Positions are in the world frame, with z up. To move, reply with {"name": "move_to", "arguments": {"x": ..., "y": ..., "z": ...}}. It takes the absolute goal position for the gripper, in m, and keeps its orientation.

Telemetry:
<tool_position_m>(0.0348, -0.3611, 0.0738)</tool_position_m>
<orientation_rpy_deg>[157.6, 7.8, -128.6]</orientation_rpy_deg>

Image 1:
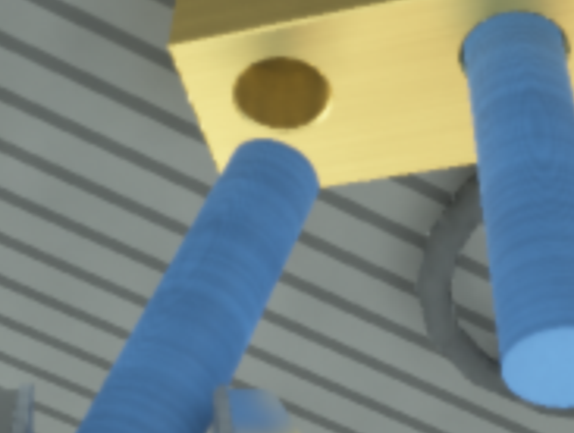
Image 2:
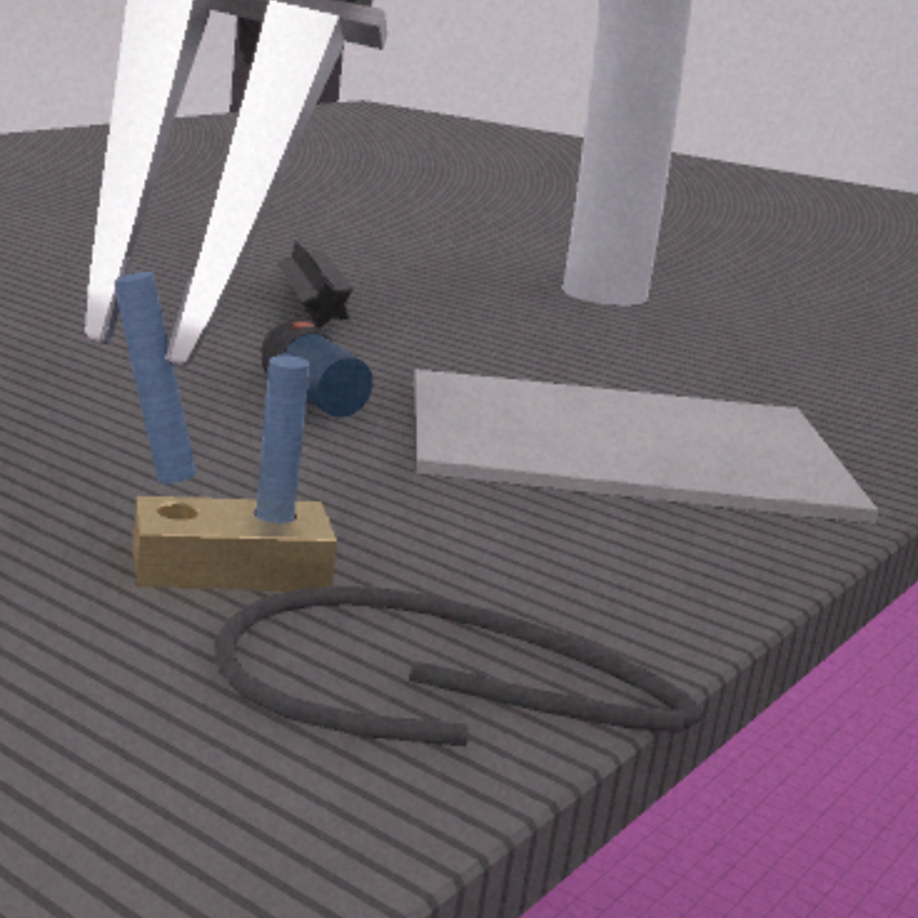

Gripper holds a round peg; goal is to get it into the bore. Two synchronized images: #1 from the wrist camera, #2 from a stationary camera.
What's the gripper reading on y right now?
-0.3611
